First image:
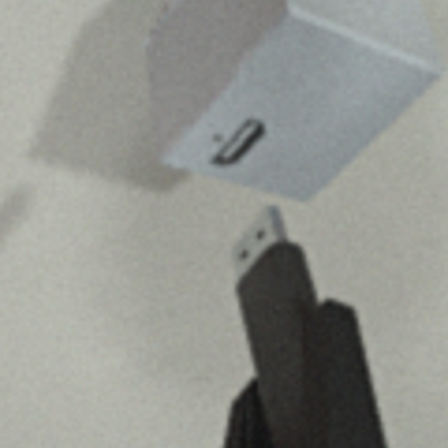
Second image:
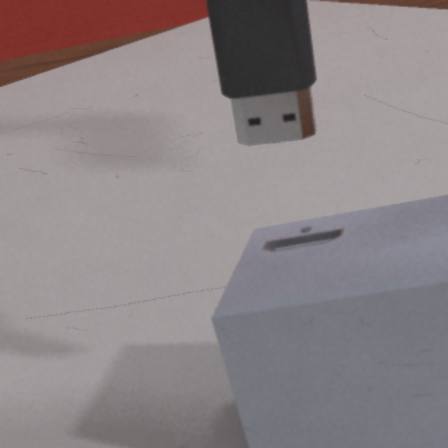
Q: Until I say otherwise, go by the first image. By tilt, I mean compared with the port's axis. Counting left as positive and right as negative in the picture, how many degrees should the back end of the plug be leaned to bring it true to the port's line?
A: 4°

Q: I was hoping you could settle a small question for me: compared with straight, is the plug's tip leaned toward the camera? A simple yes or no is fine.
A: No
